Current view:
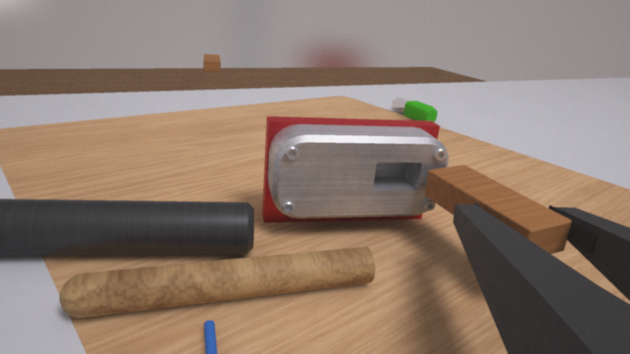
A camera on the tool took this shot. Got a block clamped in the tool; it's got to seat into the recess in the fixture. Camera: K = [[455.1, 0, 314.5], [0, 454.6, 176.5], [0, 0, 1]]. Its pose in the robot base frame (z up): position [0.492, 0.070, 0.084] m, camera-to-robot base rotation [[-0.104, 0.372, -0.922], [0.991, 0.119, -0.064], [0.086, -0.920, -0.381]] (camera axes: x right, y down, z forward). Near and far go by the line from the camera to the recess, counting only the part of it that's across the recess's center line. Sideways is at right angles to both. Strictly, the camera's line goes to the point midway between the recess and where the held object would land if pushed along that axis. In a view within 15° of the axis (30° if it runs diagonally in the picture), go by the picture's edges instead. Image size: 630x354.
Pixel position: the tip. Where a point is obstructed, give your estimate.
(444, 179)
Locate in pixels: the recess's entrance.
(397, 176)
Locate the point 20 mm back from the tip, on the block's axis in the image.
(484, 203)
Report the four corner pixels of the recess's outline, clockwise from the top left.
(376, 162), (422, 162), (417, 190), (372, 190)
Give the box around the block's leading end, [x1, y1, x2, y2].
[424, 165, 463, 194]
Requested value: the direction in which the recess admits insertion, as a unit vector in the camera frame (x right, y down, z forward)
[-0.21, -0.39, 0.90]
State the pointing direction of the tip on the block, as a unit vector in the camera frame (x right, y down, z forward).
[-0.40, -0.38, 0.83]
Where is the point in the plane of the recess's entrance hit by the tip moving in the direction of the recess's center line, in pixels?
(442, 178)
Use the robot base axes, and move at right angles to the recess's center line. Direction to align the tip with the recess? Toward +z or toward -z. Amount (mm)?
+z, 0.5 mm
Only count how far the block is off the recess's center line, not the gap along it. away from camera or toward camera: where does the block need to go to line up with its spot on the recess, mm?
toward camera, 13.9 mm
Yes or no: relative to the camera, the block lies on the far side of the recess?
Yes
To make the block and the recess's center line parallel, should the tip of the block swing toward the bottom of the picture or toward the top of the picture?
Up
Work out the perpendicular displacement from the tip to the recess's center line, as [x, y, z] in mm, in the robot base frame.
[5.4, -16.6, 0.5]
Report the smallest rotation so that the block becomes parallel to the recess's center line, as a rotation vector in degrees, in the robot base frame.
[0, 0, -12]
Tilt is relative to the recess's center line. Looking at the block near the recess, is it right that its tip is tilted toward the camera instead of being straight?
Yes
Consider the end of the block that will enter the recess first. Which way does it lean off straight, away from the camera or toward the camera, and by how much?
Toward the camera, 9°
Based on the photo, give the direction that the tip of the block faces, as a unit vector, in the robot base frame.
[-0.87, -0.50, -0.01]
